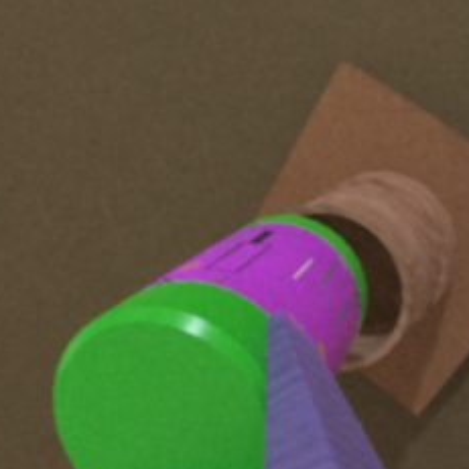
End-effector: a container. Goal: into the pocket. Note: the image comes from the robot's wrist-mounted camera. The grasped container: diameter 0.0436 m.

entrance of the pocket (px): (327, 290)
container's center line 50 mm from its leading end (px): (233, 352)
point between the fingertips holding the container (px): (192, 386)
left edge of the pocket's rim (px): (257, 276)
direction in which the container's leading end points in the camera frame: [0.38, -0.38, 0.85]
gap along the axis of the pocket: 15.7 mm
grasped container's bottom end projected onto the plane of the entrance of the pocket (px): (311, 277)
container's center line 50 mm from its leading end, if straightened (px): (200, 353)
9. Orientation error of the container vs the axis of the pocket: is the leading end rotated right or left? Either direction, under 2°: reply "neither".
left
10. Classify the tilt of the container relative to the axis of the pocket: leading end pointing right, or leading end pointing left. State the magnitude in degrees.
left, 9°
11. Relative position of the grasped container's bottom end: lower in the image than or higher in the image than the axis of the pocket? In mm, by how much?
higher, 3.0 mm
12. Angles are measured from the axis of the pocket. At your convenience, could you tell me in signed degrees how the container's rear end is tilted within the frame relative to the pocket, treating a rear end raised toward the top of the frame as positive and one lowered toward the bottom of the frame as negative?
+2°
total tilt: 9°
